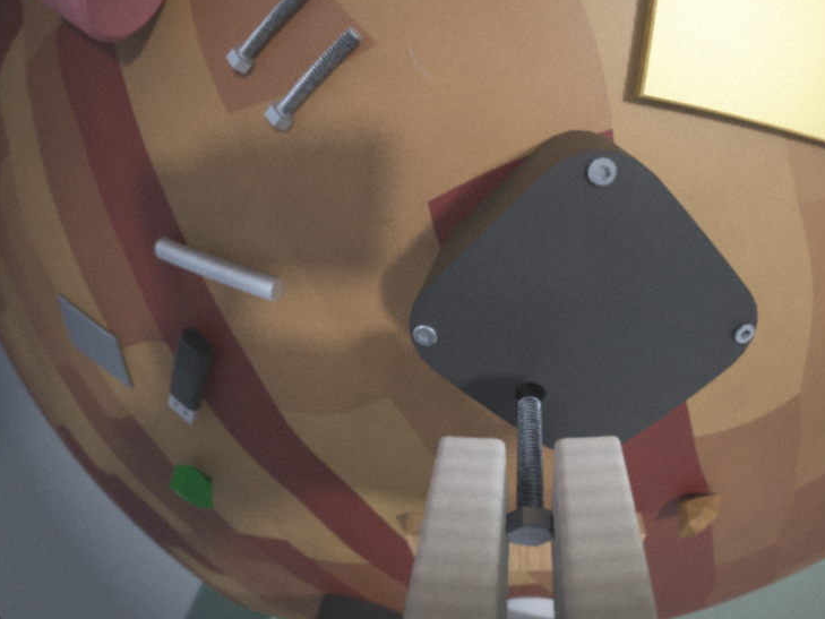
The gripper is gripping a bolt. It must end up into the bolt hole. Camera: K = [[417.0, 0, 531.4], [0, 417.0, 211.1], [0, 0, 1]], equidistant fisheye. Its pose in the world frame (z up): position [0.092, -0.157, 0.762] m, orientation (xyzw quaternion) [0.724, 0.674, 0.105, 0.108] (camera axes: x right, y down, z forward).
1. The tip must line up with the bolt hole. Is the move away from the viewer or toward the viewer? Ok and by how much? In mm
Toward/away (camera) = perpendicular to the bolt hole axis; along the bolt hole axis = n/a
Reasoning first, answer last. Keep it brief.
Tip at x=529, y=403, bolt hole at x=529, y=394
Gap along the axis ≈ 3.1 mm
Pushed straight in, it lands at x=529, y=392
Its miss has a component of 2.4 px toward the viewer
Scale that way ≈ 3.95 px/mm
Offset = 2.4 / 3.95 = 0.6 mm
Answer: Away, 0.6 mm
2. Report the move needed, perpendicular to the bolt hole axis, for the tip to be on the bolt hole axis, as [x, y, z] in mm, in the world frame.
[0.6, 0.0, 0.0]
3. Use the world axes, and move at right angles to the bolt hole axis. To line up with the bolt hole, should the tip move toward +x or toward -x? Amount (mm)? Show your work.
Move to the right ≈ 0.0 mm, along [0.07, 1.00, 0.00]
Move away from the viewer ≈ 0.6 mm, along [1.00, -0.07, 0.00]
x: 0.0 × 0.07 + 0.6 × 1.0 = 0.6 mm
Answer: +x, 0.6 mm
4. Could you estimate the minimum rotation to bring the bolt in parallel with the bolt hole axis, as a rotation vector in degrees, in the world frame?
[0, 0, 0]
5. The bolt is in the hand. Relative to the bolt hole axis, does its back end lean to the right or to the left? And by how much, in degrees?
0 degrees
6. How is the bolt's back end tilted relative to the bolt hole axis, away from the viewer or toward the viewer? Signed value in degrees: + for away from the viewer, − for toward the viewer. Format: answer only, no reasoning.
0
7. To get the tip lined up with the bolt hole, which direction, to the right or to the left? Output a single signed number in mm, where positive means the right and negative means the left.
0.0
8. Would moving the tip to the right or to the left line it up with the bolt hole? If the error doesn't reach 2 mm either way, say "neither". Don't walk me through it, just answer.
neither
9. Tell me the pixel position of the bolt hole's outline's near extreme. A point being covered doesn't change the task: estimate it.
x=529, y=383
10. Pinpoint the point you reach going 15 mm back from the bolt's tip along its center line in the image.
x=529, y=470
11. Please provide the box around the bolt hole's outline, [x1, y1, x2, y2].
[514, 383, 544, 405]
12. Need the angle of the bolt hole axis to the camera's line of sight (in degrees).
43 degrees
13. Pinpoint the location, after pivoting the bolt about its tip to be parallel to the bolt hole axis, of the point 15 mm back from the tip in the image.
x=529, y=470
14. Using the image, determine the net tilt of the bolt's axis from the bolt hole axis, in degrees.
0 degrees
